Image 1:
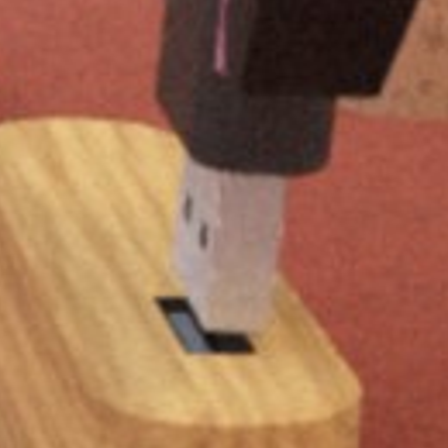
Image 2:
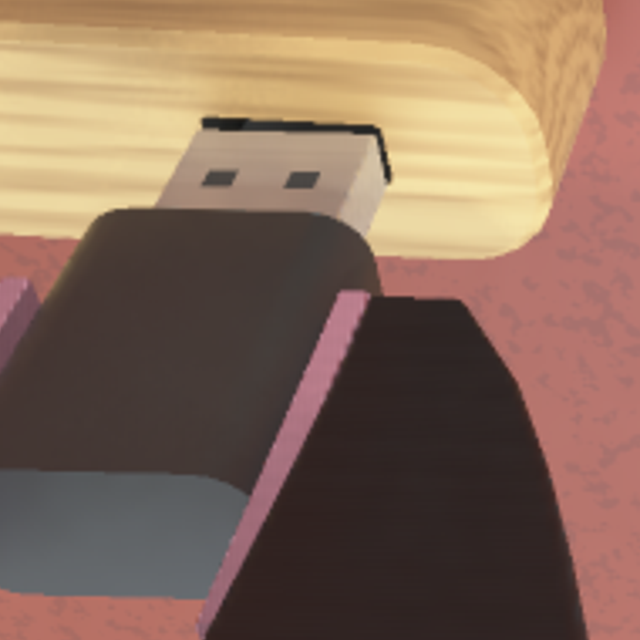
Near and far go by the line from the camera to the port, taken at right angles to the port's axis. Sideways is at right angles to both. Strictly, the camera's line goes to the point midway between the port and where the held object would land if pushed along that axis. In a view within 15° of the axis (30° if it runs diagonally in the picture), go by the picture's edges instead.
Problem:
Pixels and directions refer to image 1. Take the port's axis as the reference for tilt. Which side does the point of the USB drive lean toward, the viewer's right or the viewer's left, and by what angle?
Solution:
The viewer's left, 2.6°
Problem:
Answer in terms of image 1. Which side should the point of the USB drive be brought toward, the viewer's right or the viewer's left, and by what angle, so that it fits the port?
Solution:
The viewer's right, 2.6°
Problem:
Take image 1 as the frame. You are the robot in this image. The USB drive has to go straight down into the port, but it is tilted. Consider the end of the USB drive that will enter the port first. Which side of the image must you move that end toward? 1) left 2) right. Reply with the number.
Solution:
2
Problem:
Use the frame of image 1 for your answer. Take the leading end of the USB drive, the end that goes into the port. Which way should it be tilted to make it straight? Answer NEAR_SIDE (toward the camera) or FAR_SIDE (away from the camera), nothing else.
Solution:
NEAR_SIDE
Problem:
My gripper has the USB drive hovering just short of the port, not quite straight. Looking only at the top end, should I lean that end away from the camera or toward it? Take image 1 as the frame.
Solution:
Away from the camera.
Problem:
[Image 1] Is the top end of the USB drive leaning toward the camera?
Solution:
Yes
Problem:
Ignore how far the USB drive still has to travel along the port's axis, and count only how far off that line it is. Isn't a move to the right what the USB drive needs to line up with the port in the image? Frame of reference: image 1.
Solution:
No
